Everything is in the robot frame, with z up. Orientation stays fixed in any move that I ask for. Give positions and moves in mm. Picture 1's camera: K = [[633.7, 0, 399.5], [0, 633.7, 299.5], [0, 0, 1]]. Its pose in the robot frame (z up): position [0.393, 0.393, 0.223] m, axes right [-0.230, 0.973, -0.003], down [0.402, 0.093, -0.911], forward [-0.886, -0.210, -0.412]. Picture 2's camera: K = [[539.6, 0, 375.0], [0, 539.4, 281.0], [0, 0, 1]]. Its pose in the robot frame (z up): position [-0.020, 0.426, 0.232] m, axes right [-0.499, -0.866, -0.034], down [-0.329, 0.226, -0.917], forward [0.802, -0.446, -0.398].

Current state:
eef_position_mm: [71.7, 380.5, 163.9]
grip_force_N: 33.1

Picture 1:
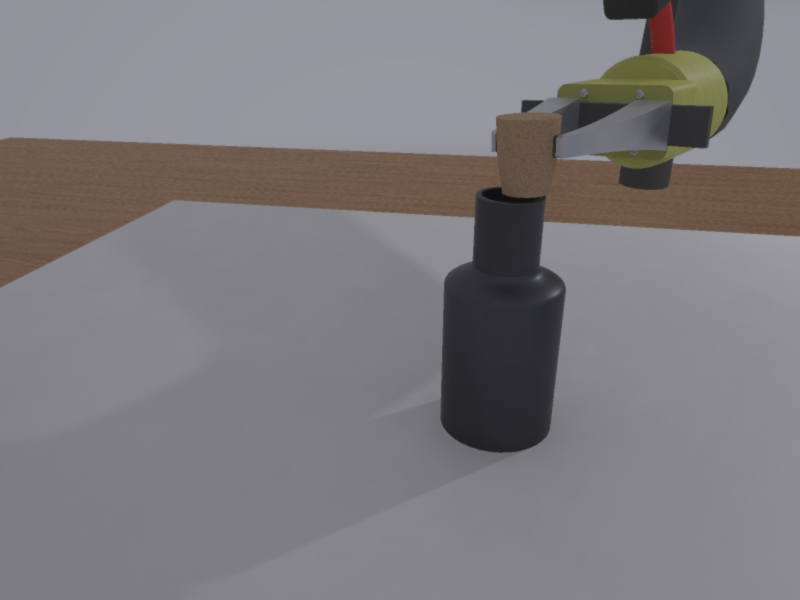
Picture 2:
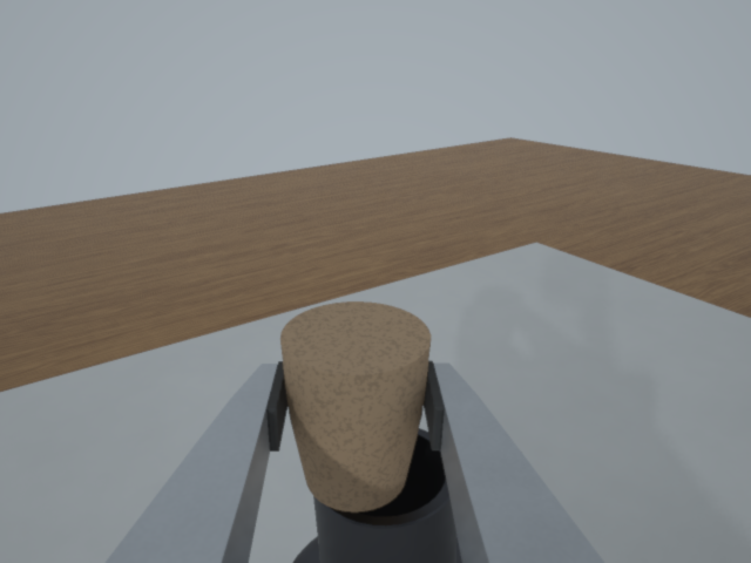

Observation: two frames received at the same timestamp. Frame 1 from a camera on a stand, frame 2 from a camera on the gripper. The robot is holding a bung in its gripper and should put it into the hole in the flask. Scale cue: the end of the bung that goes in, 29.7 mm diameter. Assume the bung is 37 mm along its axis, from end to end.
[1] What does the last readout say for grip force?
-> 33.1 N
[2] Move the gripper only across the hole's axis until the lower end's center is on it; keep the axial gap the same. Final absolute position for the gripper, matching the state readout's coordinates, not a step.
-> [71.1, 372.9, 163.9]
